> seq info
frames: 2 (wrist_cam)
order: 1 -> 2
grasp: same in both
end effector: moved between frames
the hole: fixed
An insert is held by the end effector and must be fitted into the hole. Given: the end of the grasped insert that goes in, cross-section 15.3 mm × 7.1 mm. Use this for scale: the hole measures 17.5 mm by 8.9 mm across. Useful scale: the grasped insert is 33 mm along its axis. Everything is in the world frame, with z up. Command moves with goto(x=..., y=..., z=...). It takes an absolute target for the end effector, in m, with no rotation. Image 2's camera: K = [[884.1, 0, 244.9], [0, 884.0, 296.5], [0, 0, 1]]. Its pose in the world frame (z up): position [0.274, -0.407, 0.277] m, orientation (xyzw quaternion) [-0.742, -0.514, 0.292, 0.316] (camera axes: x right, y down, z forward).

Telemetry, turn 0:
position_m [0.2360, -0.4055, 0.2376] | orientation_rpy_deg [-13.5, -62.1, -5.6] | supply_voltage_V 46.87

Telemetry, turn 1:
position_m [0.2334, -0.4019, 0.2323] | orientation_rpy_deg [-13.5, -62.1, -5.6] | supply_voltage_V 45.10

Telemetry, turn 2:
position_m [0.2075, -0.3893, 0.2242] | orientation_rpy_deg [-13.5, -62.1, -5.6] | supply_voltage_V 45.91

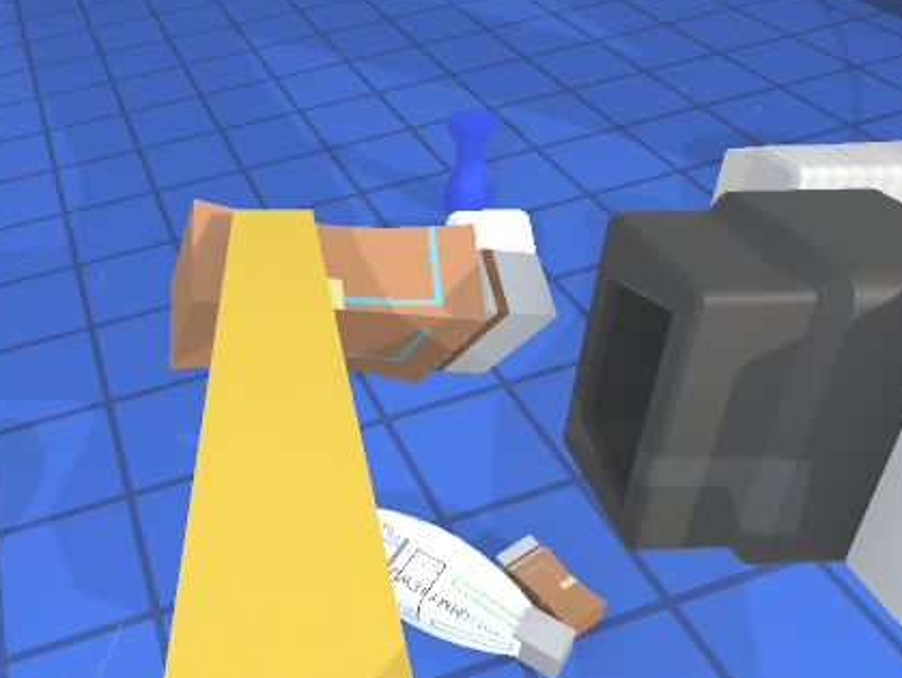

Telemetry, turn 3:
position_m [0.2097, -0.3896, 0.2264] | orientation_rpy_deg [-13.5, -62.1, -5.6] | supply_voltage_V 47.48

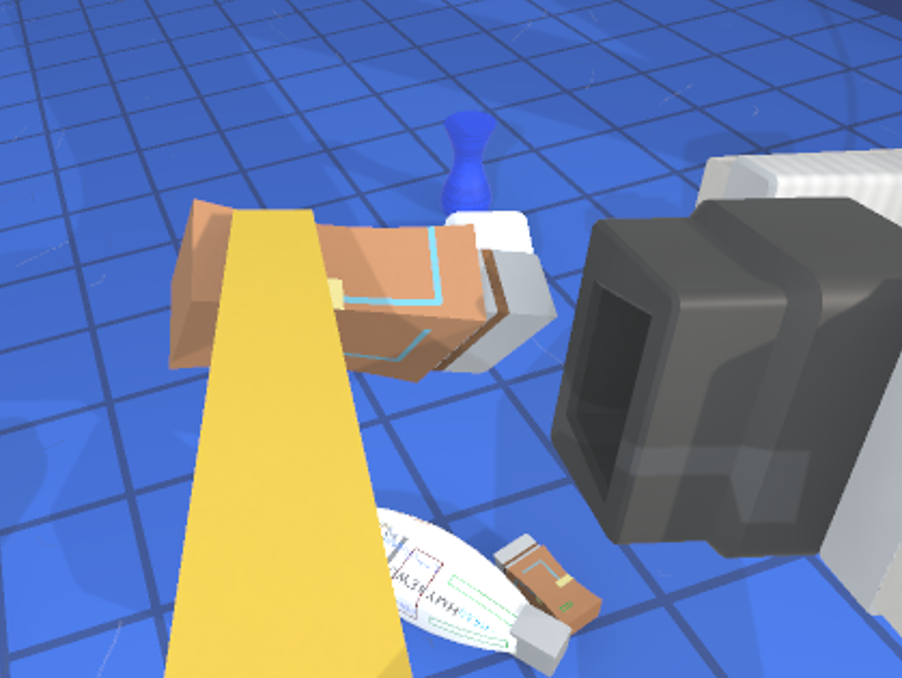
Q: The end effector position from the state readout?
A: [0.2097, -0.3896, 0.2264]

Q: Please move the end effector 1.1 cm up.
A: goto(x=0.2097, y=-0.3896, z=0.2374)

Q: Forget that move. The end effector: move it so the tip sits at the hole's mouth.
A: goto(x=0.2218, y=-0.3885, z=0.2278)
